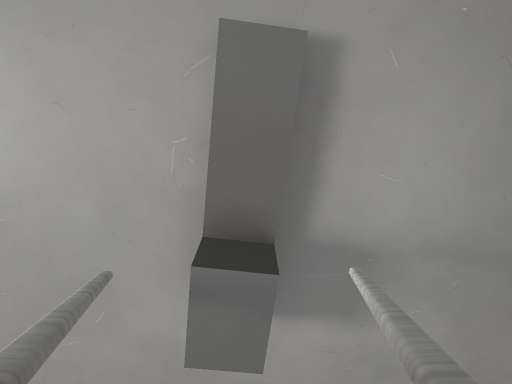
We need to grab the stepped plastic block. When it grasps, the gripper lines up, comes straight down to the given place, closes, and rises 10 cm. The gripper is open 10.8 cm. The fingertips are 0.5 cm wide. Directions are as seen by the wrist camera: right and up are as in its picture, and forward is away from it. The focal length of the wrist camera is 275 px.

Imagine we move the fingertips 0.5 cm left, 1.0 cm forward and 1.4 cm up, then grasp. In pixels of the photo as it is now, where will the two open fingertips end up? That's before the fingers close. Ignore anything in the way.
(113, 240) and (333, 237)

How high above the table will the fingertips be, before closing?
1.9 cm

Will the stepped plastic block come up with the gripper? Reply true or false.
false

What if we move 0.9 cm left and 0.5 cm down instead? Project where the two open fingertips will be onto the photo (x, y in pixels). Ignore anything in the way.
(92, 284) and (329, 281)

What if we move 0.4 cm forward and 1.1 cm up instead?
(116, 249) and (346, 246)

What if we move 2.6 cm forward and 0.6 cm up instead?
(137, 248) and (333, 245)
